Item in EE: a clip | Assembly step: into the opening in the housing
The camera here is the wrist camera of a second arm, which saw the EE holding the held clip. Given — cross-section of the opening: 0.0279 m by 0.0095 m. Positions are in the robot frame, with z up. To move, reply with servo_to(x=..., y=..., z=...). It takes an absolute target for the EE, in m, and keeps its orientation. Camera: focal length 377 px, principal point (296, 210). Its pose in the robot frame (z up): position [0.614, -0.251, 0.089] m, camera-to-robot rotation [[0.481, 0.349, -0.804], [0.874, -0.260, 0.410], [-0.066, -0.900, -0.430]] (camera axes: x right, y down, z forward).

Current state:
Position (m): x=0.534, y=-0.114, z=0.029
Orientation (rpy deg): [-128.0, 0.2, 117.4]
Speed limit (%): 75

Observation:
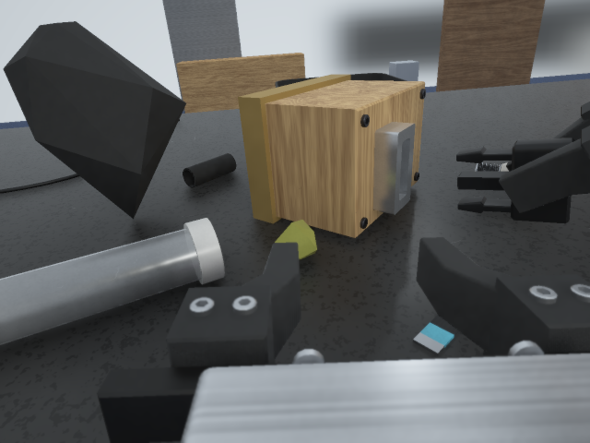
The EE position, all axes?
x=0.534, y=-0.114, z=0.029

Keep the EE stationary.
servo_to(x=0.534, y=-0.114, z=0.029)
